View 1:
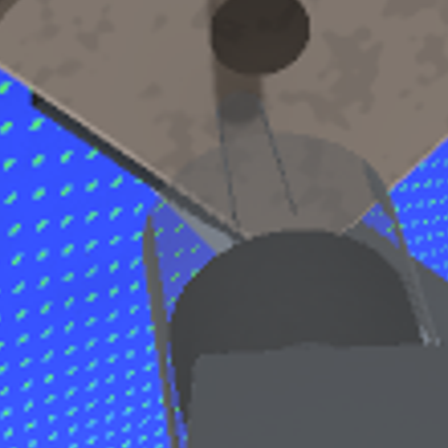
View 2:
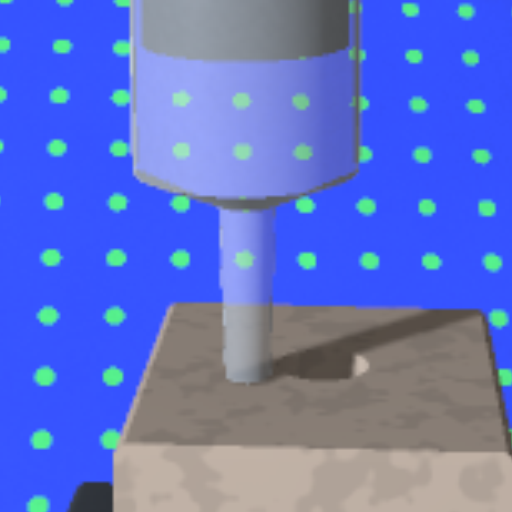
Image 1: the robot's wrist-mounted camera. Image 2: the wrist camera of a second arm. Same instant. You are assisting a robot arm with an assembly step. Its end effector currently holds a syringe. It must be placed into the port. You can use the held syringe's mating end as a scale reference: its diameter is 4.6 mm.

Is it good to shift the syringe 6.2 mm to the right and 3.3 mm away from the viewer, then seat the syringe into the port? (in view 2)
Yes. It's already straight, so go ahead.
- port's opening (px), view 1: (259,32)
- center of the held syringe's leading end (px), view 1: (239,110)
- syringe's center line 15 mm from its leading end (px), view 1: (265,219)
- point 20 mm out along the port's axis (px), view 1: (298,169)
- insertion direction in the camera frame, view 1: [-0.15, -0.72, 0.67]
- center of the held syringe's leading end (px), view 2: (248,375)
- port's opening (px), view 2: (322,364)
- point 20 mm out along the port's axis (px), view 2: (327,133)
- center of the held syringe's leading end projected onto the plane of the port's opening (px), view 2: (248,377)
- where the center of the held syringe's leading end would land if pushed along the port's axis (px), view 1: (239,109)
